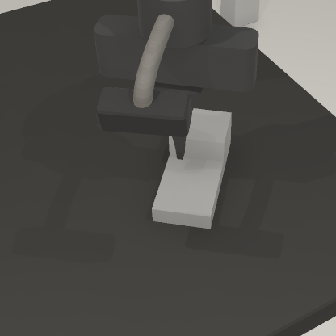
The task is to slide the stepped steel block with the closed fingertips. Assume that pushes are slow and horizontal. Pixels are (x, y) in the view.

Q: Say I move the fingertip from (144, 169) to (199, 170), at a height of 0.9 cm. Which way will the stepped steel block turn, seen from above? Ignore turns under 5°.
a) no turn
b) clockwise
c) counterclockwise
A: c
